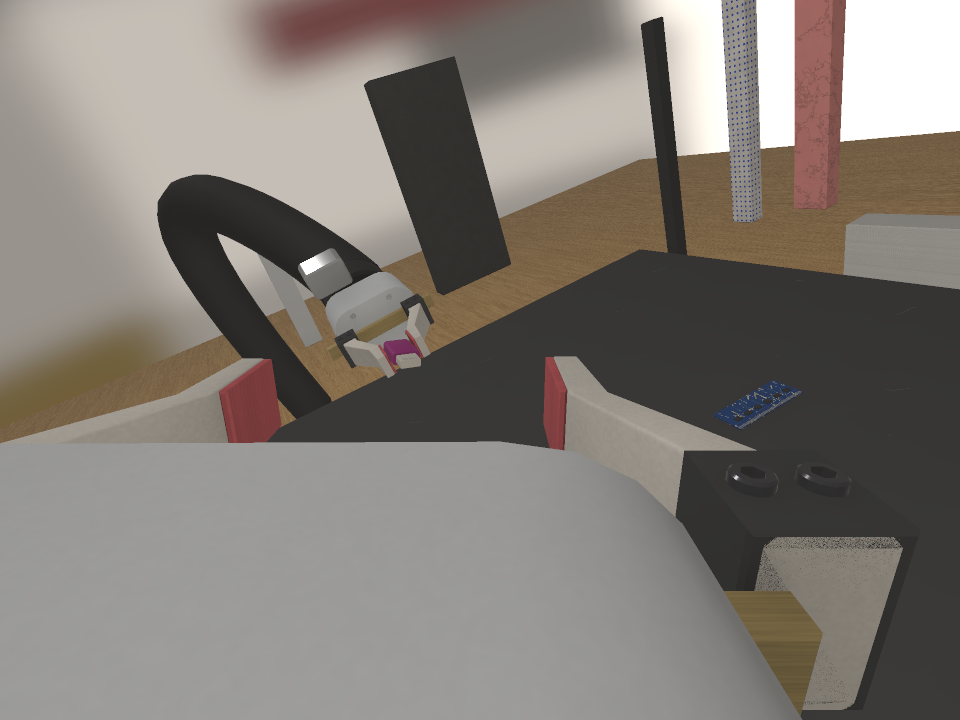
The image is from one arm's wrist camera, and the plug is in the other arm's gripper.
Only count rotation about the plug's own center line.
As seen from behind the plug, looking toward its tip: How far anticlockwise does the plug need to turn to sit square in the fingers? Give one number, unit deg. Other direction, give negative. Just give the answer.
-25
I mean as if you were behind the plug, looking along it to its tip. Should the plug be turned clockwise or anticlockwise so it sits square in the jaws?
Clockwise
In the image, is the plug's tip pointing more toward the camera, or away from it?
Toward
